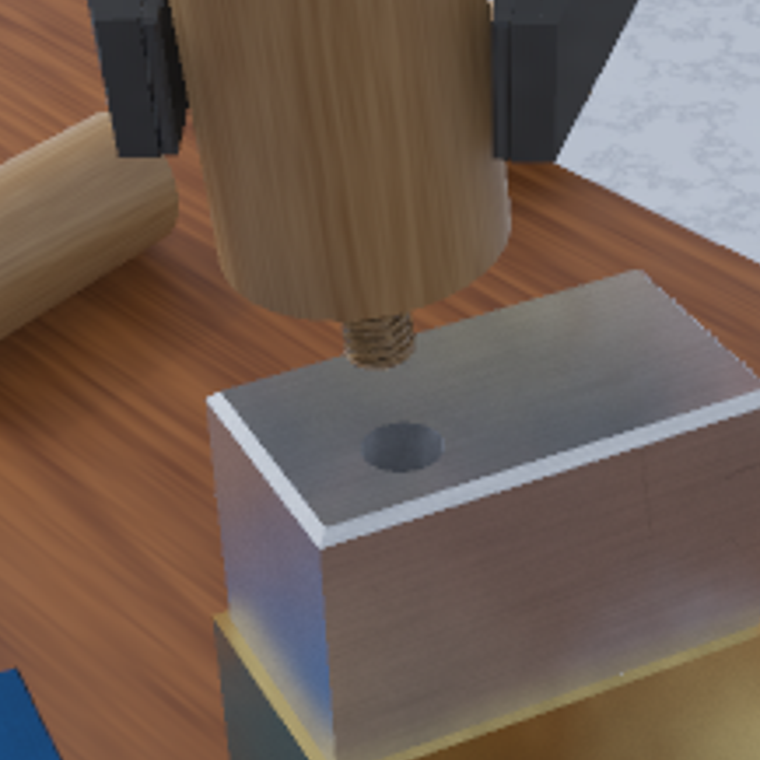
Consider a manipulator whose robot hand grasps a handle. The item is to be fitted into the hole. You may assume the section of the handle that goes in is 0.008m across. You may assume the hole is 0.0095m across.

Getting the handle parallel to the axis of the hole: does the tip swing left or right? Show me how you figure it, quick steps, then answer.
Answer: Tip at (380,350)
30 mm back along its center line: (344,101)
If it were straight, that would be at (368,92)
The difference has a component of 23.9 px left
At about 10.04 px/mm, that's 23.9 / 10.04 = 2.4 mm
Its top leans asin(2.4 / 30) = 5° that way, so its tip points right
Final answer: left
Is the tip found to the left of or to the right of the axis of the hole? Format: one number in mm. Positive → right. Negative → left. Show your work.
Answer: Tip at (380,350), hole at (402,447)
Gap along the axis ≈ 9.4 mm
Pushed straight in, it lands at (384,421)
Its miss has a component of 17.3 px left
Scale that way ≈ 9.0 px/mm
Offset = 17.3 / 9.0 = 1.9 mm
Final answer: -1.9
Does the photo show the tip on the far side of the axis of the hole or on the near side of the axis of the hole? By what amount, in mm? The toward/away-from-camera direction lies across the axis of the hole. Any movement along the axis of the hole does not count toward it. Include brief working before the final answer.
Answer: Tip at (380,350), hole at (402,447)
Gap along the axis ≈ 9.4 mm
Pushed straight in, it lands at (384,421)
Its miss has a component of 26.0 px to the far side
Scale that way ≈ 5.17 px/mm
Offset = 26.0 / 5.17 = 5.0 mm
Final answer: 5.0 mm to the far side
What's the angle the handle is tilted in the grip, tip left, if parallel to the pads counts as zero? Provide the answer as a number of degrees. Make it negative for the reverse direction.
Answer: -5
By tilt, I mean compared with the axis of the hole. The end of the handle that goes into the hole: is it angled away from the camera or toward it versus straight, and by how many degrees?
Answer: Away from the camera, 2°
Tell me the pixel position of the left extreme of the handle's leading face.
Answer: (345,354)
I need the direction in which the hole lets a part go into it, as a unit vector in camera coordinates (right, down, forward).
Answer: [0.03, 0.73, 0.68]
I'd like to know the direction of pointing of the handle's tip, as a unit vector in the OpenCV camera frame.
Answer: [0.11, 0.69, 0.71]
